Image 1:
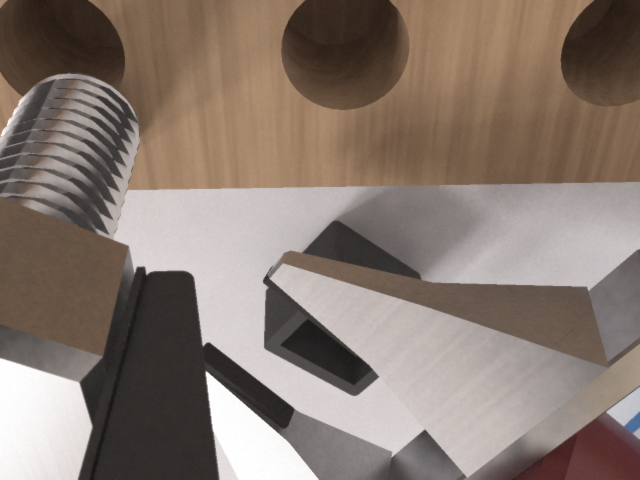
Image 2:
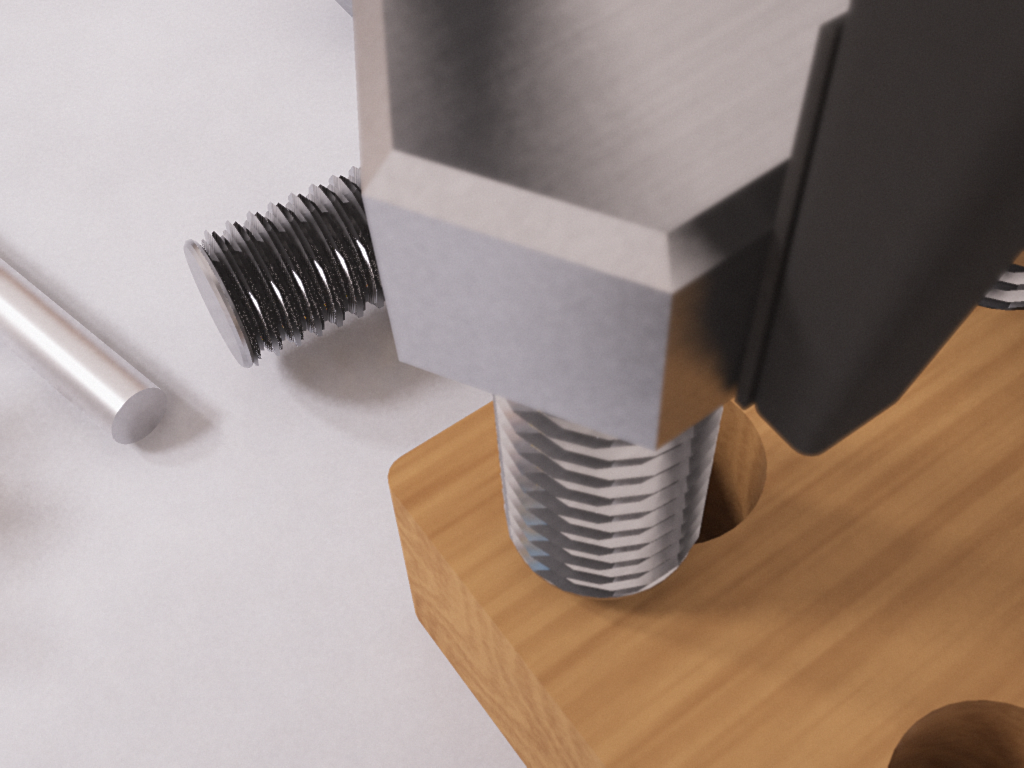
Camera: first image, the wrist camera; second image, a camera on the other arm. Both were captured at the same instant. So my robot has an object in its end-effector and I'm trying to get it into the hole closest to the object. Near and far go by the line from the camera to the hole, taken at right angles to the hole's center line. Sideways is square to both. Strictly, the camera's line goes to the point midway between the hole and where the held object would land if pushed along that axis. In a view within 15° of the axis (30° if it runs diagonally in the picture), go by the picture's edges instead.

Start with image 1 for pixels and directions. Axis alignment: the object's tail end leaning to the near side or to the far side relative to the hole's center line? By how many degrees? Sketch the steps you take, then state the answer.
If it were straight, the object would be seen about 30° from end-on
It's seen about 32° from end-on
Its tail end leans 32 - 30 = 2° to the far side, so its tip points to the near side
=> 2° to the far side
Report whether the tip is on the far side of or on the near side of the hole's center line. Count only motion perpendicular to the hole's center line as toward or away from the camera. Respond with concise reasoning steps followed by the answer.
Image 1: tip at (81, 124), hole at (58, 53)
Image 2: tip at (602, 513), hole at (667, 458)
Let g be the gap along the axis, d the offset away from image 1's camera, and s the offset to the right in image 1
s ≈ 8.5 mm
In image 1 it looks 7.5 mm out along the axis: 0.45 g + 0.89 d - 0.07 s = 7.5
In image 2 it looks -6.5 mm out along the axis: 0.53 g - 0.16 d - 0.83 s = -6.5
Solving: g = 3.3 mm, d = 7.4 mm
=> Far side
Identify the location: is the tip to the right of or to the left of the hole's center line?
Right
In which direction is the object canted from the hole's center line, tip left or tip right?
Left
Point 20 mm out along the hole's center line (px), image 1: (21, 106)
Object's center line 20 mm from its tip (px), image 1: (54, 192)
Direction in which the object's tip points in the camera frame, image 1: [-0.06, -0.62, 0.79]
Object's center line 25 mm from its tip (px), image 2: (607, 379)
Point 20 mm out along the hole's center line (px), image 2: (685, 346)
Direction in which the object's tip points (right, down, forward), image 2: [0.04, 0.54, 0.84]
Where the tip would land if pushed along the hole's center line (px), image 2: (601, 528)
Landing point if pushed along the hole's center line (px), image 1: (86, 115)
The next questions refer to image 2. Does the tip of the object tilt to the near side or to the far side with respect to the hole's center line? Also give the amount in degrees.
3° to the far side
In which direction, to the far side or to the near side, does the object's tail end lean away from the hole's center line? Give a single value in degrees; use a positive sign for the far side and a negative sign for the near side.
-3
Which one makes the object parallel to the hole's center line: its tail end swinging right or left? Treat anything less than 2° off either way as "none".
none
